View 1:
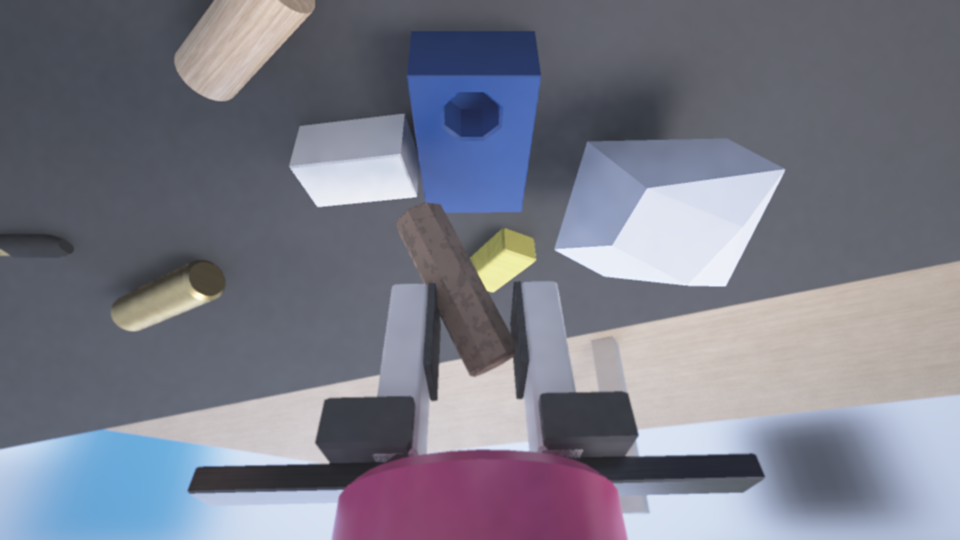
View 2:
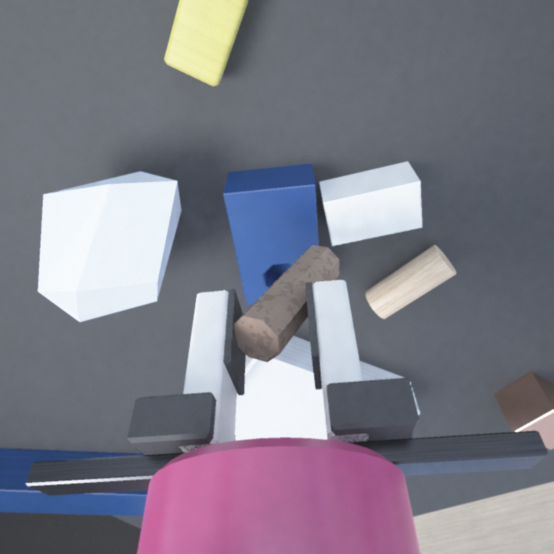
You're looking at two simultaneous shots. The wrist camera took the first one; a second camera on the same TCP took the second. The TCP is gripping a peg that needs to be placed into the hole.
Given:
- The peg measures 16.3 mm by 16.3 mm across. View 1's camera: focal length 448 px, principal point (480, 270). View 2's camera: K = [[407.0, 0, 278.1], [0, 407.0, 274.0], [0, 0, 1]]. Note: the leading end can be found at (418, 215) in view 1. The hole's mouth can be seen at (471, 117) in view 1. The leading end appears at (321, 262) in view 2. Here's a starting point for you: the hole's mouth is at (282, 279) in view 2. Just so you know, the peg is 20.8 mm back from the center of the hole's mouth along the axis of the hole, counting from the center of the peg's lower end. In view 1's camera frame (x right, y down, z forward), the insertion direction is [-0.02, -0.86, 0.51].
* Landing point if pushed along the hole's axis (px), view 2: (317, 235)
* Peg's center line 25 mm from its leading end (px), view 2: (296, 292)
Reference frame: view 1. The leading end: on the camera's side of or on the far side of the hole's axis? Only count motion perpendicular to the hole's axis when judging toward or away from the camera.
Far side
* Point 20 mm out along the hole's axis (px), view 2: (282, 307)
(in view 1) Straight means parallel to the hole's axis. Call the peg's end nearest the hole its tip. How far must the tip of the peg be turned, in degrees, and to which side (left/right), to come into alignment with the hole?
27 degrees, right
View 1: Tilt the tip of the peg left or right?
Right
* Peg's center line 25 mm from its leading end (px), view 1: (450, 277)
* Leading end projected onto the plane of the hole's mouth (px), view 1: (420, 170)
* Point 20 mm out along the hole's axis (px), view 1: (472, 163)
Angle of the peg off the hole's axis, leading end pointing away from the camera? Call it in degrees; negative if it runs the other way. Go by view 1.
-8
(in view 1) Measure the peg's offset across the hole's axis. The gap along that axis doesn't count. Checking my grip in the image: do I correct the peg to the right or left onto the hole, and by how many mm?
Right, 16.8 mm
